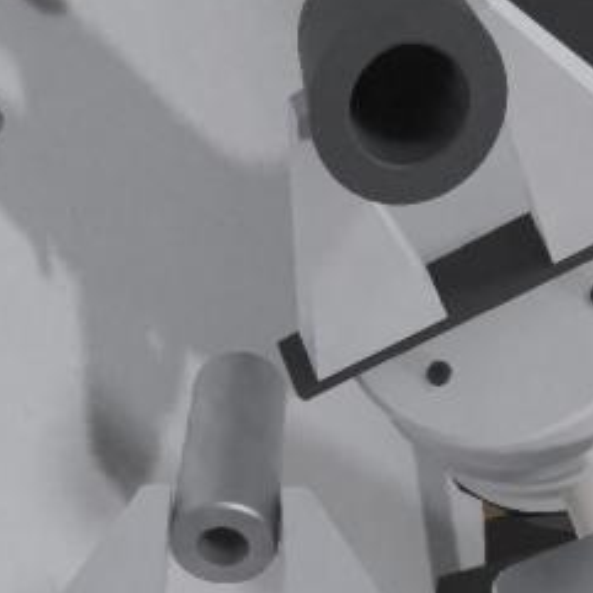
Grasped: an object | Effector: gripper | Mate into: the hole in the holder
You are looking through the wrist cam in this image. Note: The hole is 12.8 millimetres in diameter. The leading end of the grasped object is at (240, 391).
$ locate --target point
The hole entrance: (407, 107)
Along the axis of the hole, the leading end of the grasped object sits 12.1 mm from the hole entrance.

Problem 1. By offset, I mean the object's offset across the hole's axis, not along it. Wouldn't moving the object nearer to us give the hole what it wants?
Yes
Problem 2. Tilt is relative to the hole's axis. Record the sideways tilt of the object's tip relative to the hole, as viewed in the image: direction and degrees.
Right, 4°
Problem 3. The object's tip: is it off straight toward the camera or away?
Toward, by 3°.
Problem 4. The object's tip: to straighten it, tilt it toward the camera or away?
Away, by 3°.
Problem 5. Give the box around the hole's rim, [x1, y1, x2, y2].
[349, 45, 465, 165]
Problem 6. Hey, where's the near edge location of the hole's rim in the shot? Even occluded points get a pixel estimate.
(402, 45)
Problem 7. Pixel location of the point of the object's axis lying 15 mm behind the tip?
(231, 470)
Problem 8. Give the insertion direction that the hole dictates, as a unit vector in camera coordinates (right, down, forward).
[0.00, -0.64, 0.77]
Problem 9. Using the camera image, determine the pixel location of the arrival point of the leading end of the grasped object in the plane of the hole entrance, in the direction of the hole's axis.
(240, 343)
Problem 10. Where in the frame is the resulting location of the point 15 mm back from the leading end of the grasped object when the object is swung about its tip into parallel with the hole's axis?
(239, 462)
